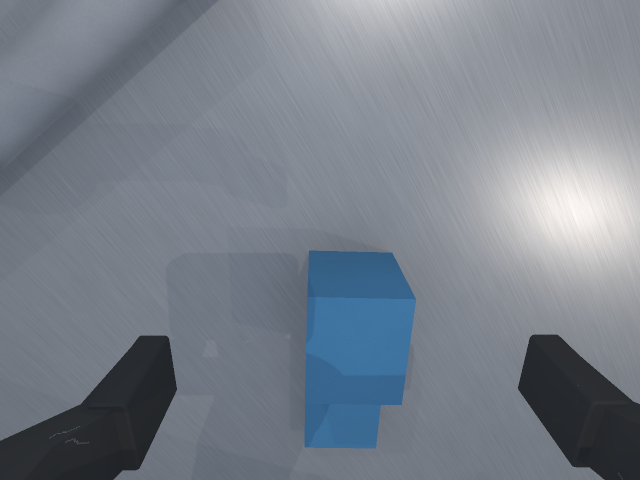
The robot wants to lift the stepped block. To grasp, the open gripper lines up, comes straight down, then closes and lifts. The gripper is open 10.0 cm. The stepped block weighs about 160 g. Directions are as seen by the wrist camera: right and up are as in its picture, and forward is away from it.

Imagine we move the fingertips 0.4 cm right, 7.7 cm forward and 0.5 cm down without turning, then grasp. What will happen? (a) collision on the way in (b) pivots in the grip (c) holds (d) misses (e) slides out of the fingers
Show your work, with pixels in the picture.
Open fingertips: (244, 321) and (447, 320)
Their height above the table: 3.1 cm
Way in: clear.
The fingers overlap it by 2.1 cm from their tips.
Width at the pads: 4.5 cm
Once gripped, the pads press on it head-on.
Weight: about 160 g
Center of mass: (349, 342), 2.0 cm horizontally from the middle of where it's gripped
The pads can hold that.
Answer: c
